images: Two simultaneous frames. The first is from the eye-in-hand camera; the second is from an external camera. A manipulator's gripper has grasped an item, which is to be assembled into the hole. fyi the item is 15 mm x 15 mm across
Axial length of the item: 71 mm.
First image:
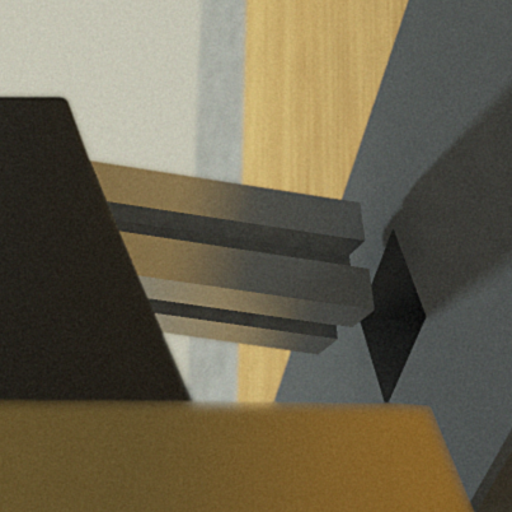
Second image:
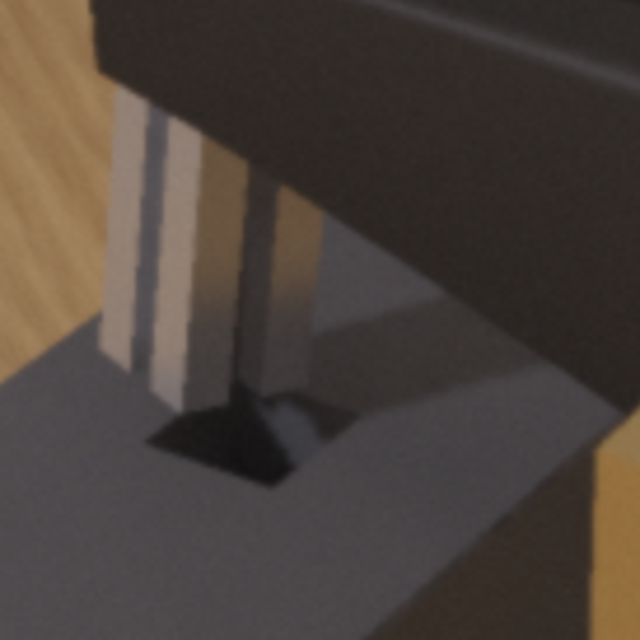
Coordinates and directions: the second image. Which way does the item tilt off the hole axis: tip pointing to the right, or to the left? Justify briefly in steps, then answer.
Tip at x=203, y=367
20 mm back along its center line: x=217, y=184
If it were straight, that would be at x=189, y=190
The difference has a component of 28.8 px to the right
At about 10.3 px/mm, that's 28.8 / 10.3 = 2.8 mm
Its rear end leans asin(2.8 / 20) = 8° that way, so its tip points to the left
=> left

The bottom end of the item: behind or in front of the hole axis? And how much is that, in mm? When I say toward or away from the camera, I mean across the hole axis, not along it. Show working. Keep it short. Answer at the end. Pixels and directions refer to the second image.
The second image: tip at x=203, y=367, hole at x=253, y=429
The first image: tip at x=338, y=280, hole at x=389, y=317
Let g be the gap along the axis, d the offset away from the second image's camera, and s the offset to the right in the second image
s ≈ -4.5 mm
In the second image it looks 6.5 mm out along the axis: 0.85 g + 0.53 d = 6.5
In the first image it looks -4.2 mm across the axis (down is positive): -1.0 d + 0.09 s = -4.2
Solving: g = 5.3 mm, d = 3.8 mm
=> 3.8 mm behind

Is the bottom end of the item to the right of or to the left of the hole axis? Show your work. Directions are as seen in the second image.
Tip at x=203, y=367, hole at x=253, y=429
Gap along the axis ≈ 5.2 mm
Pushed straight in, it lands at x=206, y=411
Its miss has a component of 44.9 px to the left
Scale that way ≈ 9.92 px/mm
Offset = 44.9 / 9.92 = 4.5 mm
=> left

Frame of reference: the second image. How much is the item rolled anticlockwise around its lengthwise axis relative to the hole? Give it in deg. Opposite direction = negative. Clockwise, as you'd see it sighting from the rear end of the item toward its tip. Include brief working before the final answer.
Across its tip, its midline runs from x=140, y=380 to x=265, y=354
Matched to the hole, that would run from x=159, y=391 to x=246, y=343
So it's rolled about 21° clockwise
=> -21

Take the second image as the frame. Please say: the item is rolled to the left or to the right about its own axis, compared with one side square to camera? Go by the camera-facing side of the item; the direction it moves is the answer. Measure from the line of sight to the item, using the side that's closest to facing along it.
right

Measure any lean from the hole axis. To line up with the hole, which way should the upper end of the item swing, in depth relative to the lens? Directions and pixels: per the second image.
Toward the lens
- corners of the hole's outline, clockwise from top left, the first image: x=393, y=227, x=426, y=316, x=386, y=408, x=358, y=317
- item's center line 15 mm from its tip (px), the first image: x=229, y=263
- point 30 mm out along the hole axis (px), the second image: x=234, y=163
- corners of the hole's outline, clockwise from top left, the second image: x=141, y=443, x=234, y=371, x=363, y=415, x=272, y=489
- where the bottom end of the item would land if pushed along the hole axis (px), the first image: x=379, y=283
